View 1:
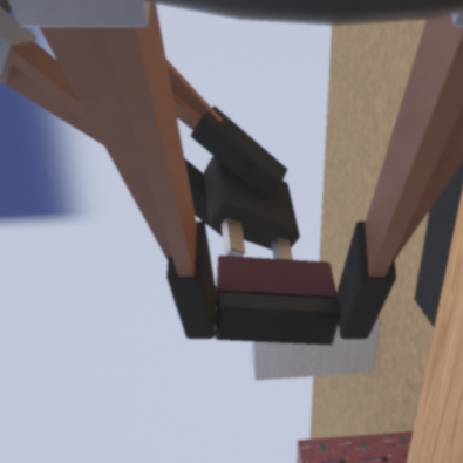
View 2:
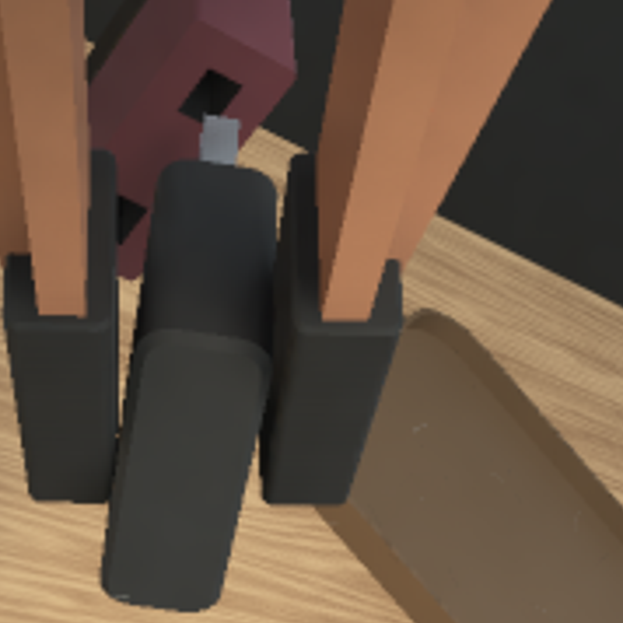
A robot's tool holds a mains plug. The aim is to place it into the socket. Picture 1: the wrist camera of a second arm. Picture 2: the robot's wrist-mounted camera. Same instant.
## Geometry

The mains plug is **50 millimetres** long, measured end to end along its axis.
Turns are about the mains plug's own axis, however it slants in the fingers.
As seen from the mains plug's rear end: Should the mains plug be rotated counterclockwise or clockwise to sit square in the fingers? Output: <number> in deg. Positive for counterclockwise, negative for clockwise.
7
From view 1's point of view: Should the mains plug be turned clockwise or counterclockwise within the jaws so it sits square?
Clockwise
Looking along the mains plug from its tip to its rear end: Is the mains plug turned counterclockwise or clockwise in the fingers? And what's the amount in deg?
Counterclockwise, 7 degrees
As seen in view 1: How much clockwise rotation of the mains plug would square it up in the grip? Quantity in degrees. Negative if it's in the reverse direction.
7
